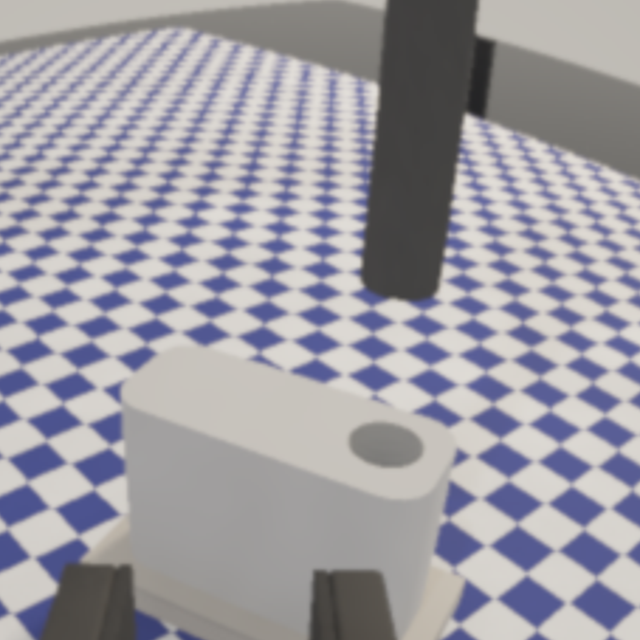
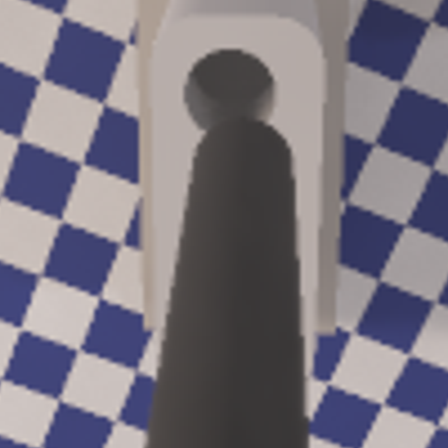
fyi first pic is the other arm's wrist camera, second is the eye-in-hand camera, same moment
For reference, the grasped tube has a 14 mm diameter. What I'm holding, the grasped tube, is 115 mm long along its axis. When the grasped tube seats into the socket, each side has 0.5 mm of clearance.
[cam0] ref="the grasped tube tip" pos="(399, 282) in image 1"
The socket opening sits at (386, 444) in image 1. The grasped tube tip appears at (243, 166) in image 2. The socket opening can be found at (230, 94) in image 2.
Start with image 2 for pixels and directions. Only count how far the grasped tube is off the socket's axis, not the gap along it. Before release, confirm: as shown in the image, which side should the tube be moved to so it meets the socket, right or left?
Left
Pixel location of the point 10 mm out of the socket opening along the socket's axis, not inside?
(228, 111)
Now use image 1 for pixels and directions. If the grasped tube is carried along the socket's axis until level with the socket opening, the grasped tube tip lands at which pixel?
(376, 450)
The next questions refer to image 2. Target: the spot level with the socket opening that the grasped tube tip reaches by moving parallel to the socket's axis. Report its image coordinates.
(247, 100)
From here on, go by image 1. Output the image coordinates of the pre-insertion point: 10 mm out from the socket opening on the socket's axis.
(392, 401)
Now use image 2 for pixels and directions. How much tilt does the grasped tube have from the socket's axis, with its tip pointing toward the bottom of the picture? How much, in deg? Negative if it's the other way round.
0
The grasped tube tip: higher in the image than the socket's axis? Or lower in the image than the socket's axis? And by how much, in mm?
1.0 mm lower
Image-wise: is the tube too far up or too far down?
Too far down
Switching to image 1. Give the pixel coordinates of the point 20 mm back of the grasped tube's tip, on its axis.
(413, 172)
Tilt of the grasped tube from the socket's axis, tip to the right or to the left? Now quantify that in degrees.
0 degrees
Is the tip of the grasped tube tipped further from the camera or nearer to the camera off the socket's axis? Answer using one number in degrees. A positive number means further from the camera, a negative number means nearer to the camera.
0
